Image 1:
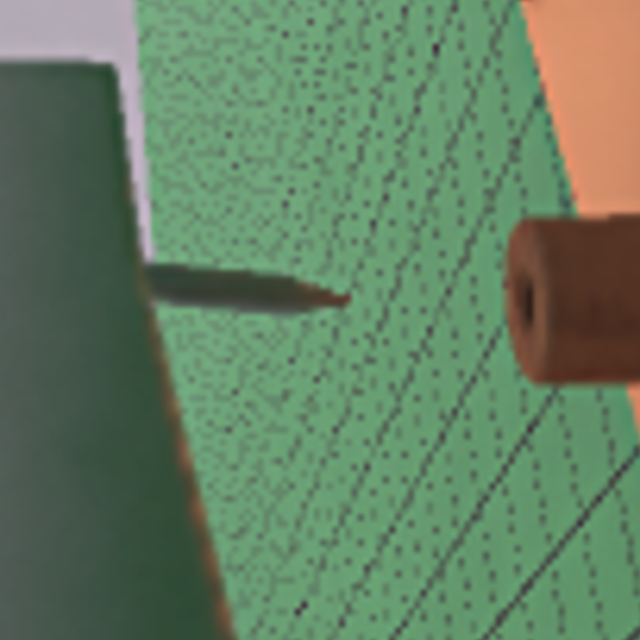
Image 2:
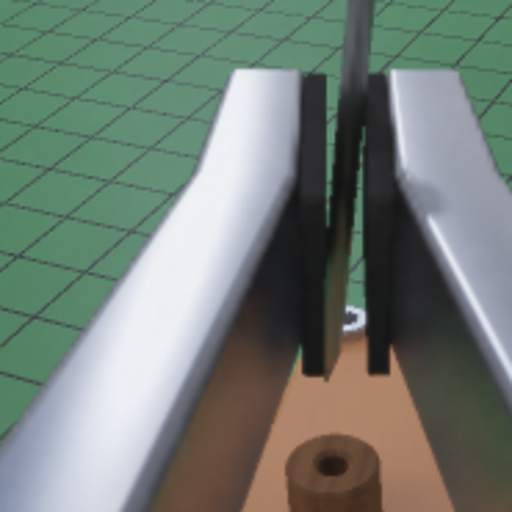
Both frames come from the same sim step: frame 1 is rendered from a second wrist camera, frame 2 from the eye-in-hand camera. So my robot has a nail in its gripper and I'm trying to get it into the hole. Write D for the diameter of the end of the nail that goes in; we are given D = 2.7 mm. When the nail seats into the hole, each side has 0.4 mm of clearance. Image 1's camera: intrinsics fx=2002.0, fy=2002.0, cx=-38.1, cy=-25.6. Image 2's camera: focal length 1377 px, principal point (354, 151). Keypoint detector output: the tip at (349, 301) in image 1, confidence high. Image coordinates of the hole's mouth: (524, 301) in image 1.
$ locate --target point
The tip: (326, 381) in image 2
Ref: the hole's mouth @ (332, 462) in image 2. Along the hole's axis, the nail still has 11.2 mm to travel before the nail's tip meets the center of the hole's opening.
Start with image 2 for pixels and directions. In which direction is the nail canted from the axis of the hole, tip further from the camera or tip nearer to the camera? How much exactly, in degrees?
1° nearer
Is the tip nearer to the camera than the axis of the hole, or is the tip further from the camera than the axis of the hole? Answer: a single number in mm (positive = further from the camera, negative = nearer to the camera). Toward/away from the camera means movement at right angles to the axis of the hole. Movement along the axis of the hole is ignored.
0.5
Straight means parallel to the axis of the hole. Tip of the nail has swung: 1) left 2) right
1
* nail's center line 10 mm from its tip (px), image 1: (196, 287)
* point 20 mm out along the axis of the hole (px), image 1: (213, 310)
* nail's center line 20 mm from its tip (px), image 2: (340, 224)
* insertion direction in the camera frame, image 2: [0.05, 0.88, 0.47]
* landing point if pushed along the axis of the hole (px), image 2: (332, 459)
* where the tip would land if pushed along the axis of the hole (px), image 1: (522, 297)
